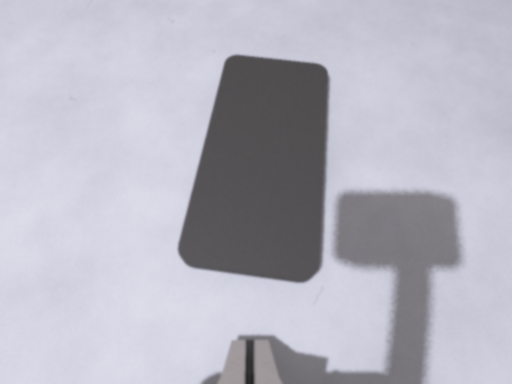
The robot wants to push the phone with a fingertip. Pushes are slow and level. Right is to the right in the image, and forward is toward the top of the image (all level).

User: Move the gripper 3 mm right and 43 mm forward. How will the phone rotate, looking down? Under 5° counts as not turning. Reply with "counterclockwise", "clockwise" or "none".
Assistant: none
